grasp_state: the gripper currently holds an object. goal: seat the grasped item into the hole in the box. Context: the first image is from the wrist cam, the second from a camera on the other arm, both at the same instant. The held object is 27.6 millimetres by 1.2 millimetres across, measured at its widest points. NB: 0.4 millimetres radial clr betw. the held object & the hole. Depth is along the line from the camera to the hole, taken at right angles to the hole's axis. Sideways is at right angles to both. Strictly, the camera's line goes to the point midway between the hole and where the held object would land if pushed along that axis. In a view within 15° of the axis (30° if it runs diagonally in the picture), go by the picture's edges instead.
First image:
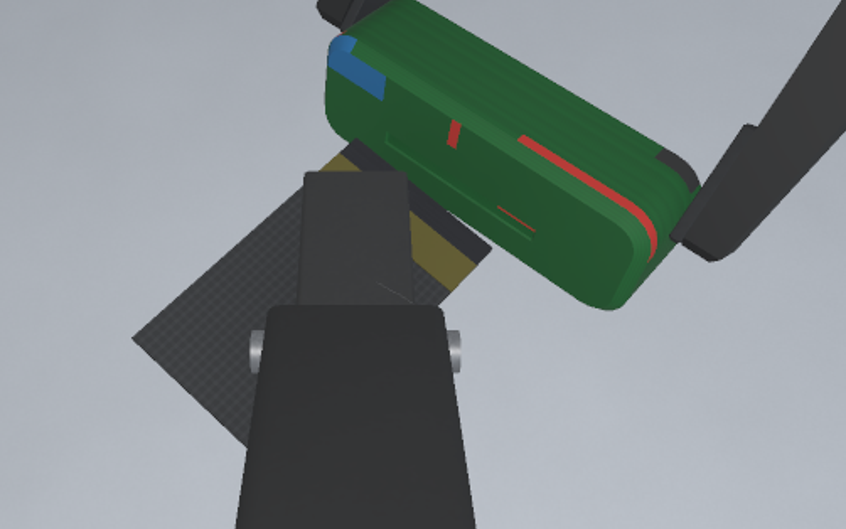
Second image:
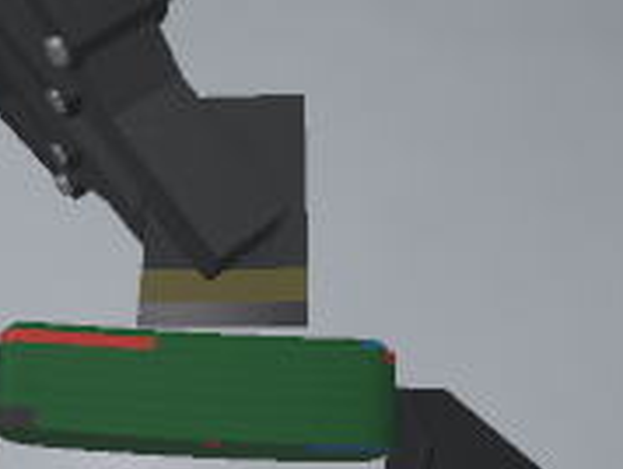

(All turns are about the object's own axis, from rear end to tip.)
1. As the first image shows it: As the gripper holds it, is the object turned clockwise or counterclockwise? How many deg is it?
14° clockwise
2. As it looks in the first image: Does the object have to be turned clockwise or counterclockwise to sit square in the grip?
Counterclockwise
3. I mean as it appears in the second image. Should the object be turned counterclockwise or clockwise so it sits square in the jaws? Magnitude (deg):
14° clockwise
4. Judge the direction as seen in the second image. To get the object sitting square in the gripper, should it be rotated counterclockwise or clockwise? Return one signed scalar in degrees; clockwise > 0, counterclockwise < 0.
14
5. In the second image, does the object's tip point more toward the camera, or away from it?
Toward
